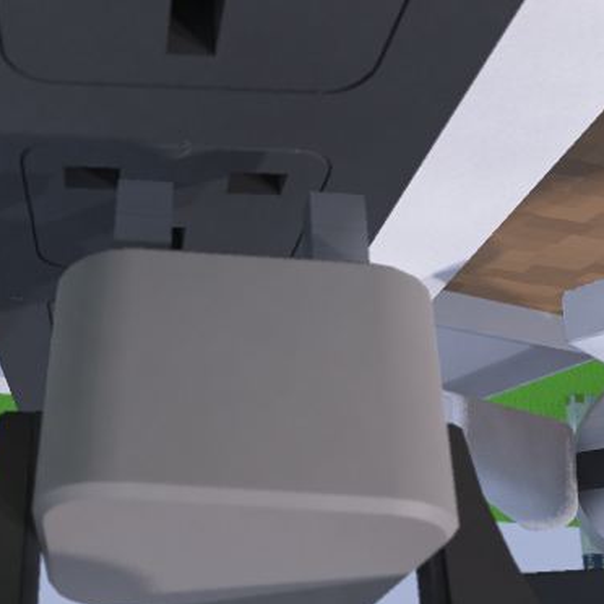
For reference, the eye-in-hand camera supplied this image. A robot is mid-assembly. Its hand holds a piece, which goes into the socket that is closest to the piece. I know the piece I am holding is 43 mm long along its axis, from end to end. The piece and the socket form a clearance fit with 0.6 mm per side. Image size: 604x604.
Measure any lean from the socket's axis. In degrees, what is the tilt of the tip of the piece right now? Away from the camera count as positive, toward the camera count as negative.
+11°

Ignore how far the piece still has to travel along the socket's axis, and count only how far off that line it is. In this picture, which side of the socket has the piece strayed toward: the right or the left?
It has strayed toward the right.

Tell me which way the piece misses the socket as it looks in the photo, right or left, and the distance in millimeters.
Right, 8.0 millimeters

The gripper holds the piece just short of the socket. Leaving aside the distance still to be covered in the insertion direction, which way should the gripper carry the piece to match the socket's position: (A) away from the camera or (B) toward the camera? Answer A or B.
A

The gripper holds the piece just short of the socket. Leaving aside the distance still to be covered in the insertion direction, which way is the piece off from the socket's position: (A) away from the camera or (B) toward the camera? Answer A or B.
B
